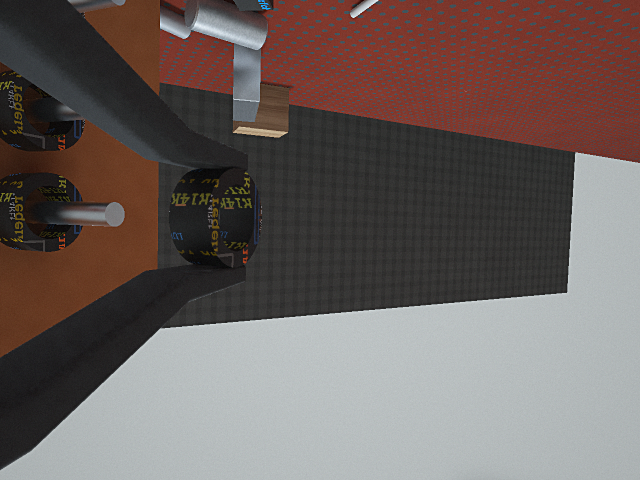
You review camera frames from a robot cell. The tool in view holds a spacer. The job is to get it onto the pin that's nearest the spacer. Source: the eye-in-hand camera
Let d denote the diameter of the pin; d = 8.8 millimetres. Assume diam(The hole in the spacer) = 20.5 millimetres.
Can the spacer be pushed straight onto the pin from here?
Yes. It's lined up and straight, so push it straight on.
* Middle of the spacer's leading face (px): (201, 217)
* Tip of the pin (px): (114, 214)
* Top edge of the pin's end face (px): (115, 202)
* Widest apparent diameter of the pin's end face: 25 px
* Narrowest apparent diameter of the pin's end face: 20 px
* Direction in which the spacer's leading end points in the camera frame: [-0.94, -0.04, 0.34]
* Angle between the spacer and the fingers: 90°
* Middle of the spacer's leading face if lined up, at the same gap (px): (207, 217)
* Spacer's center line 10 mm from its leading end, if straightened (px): (228, 217)
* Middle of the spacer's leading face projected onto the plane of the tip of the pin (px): (106, 214)
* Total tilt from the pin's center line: 0°
